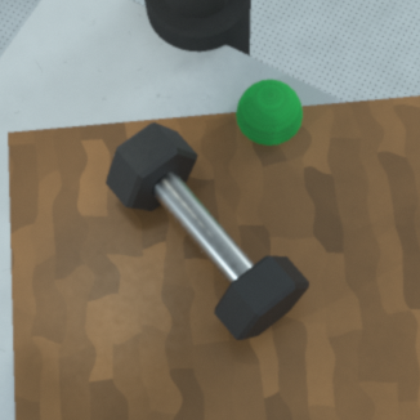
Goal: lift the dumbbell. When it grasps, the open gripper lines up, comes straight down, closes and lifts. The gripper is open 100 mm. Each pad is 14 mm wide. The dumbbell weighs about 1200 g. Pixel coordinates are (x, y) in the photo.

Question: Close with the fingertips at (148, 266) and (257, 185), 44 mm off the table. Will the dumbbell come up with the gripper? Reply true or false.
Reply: false
